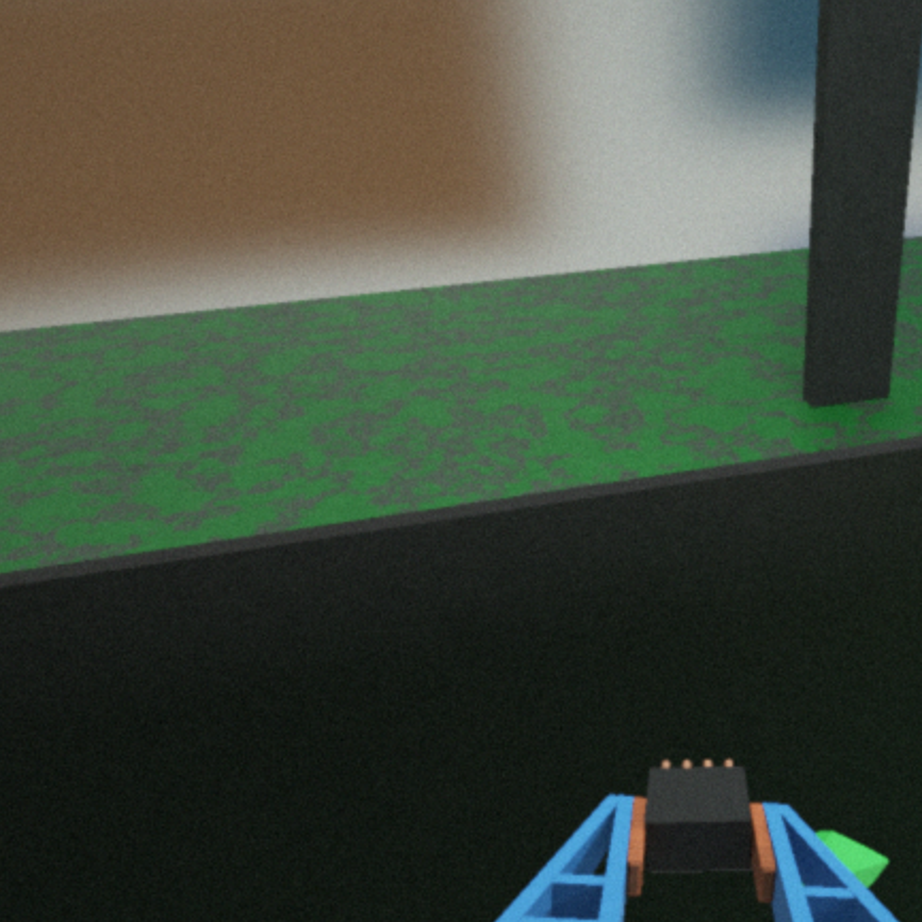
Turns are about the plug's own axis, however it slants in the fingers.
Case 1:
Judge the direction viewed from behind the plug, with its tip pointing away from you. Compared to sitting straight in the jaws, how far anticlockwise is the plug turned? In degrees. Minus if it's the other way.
+5
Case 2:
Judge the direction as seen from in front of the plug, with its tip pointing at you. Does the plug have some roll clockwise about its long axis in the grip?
Yes
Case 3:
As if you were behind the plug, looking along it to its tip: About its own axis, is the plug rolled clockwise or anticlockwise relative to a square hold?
Anticlockwise
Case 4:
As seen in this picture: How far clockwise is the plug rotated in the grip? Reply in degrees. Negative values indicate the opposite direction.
-5
